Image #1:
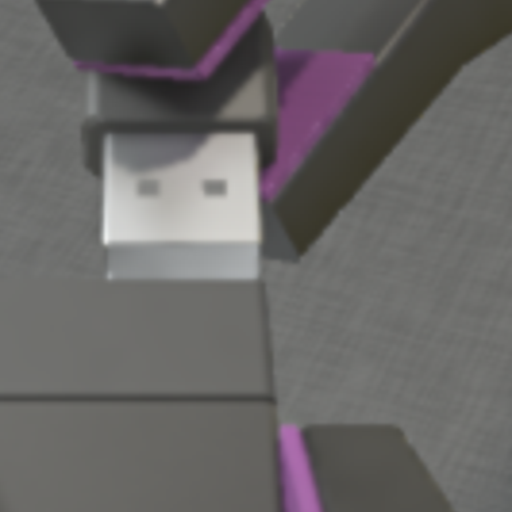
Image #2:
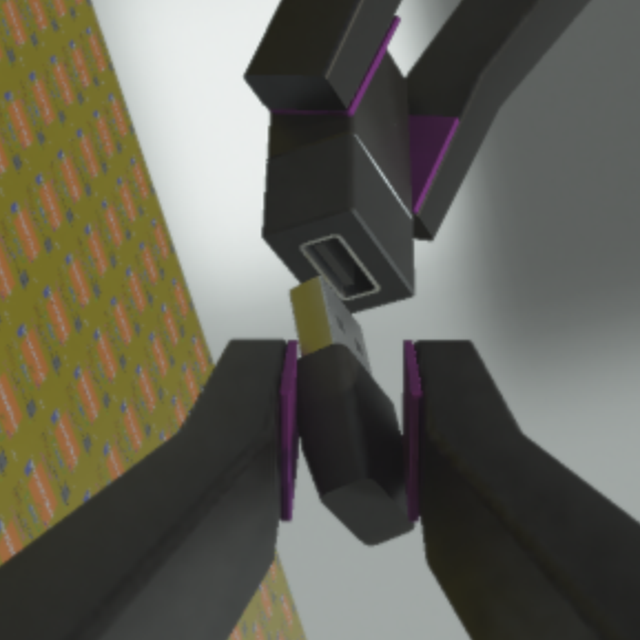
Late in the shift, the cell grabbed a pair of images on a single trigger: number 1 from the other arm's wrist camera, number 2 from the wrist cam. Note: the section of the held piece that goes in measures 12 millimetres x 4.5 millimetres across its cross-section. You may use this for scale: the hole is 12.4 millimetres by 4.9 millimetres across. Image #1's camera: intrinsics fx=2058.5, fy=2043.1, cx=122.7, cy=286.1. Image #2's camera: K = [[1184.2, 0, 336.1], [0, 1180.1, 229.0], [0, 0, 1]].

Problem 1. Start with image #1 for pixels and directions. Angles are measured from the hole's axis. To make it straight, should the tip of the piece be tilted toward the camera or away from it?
The tip should be tilted 11° toward the camera.
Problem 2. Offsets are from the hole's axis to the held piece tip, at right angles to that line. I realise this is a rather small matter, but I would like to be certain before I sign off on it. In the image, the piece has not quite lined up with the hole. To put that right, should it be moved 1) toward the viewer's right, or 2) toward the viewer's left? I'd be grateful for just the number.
2
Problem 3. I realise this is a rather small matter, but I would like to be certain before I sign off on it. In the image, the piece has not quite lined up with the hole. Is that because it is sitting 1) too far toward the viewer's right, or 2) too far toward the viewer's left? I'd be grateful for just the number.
1
